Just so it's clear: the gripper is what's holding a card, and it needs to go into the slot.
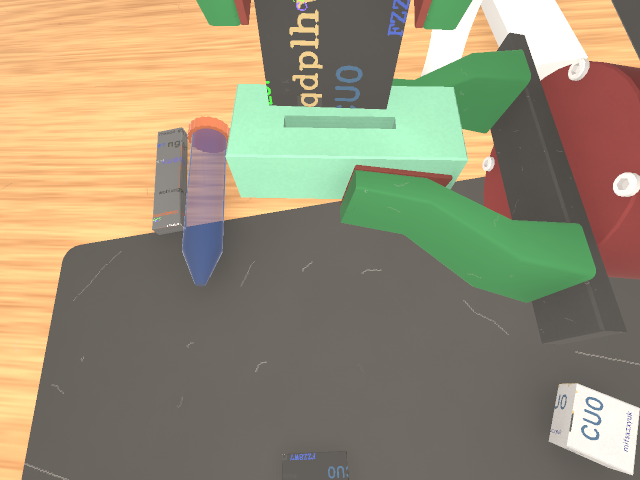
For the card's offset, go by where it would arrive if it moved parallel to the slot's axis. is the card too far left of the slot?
yes
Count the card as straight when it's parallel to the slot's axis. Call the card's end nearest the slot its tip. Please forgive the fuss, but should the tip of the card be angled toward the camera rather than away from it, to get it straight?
No
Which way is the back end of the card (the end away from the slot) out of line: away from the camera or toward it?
Away from the camera
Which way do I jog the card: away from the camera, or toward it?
away
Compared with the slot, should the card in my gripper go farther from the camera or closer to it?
It should go farther from the camera.
